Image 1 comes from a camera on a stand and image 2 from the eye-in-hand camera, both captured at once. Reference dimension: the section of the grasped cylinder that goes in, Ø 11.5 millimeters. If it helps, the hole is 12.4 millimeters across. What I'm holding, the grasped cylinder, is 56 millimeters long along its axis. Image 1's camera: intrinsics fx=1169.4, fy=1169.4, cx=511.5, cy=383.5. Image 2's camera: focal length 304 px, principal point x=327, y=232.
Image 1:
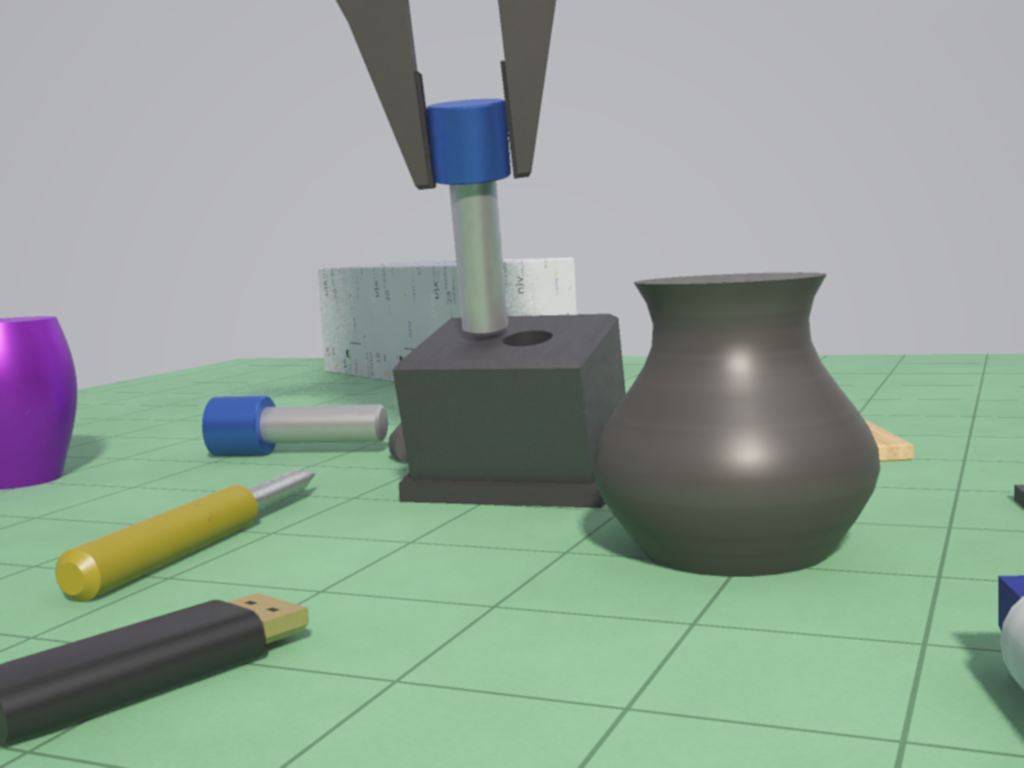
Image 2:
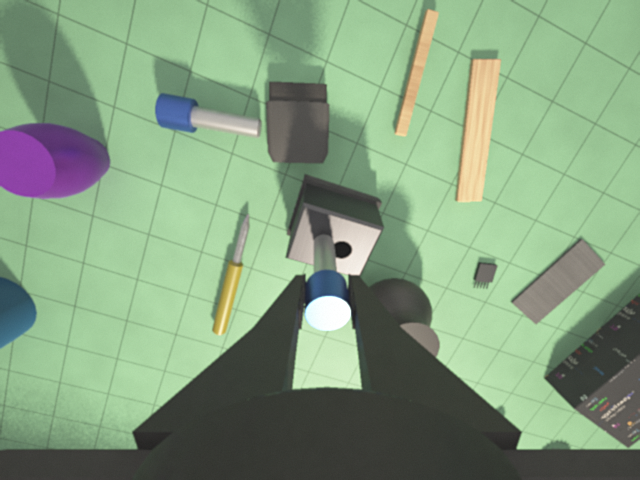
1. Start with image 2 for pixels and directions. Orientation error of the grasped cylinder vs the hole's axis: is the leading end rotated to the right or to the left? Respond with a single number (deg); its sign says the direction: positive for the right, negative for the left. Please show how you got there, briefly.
Leading end at x=323, y=242
50 mm back along its center line: x=327, y=304
If it were straight, that would be at x=321, y=305
The difference has a component of 5.5 px to the right
At about 2.39 px/mm, that's 5.5 / 2.39 = 2.3 mm
Its tail end leans asin(2.3 / 50) = 3° that way, so its leading end points to the left
=> -3

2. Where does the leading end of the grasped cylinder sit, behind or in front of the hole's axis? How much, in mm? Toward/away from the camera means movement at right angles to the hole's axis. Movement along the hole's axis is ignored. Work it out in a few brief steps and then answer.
Image 2: leading end at x=323, y=242, hole at x=341, y=250
Image 1: leading end at x=485, y=330, hole at x=527, y=338
Let g be the gap along the axis, d the offset away from image 2's camera, and s the offset to the right in image 2
s ≈ -10.1 mm
In image 2 it looks -4.7 mm out along the axis: 0.55 g + 0.83 d + 0.04 s = -4.7
In image 1 it looks 3.4 mm out along the axis: 0.96 g - 0.3 d = 3.4
Solving: g = 1.6 mm, d = -6.2 mm
=> 6.2 mm in front

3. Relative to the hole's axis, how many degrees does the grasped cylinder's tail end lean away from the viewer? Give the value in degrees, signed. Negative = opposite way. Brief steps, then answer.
Leading end at x=323, y=242
50 mm back along its center line: x=327, y=304
If it were straight, that would be at x=321, y=305
The difference has a component of 1.3 px toward the viewer
At about 1.79 px/mm, that's 1.3 / 1.79 = 0.7 mm
Its tail end leans asin(0.7 / 50) = 1° that way, so its leading end points away from the viewer
=> -1

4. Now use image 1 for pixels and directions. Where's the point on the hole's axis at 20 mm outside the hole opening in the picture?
x=517, y=259

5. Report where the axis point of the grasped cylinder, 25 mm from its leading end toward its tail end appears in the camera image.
x=476, y=231

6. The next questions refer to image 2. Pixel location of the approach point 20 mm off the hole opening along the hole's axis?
x=343, y=271

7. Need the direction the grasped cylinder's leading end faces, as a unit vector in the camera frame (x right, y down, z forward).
[-0.04, -0.48, 0.87]

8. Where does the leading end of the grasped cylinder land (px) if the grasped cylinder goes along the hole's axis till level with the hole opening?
x=323, y=241

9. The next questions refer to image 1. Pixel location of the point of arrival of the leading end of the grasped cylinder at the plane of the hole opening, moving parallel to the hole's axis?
x=486, y=336
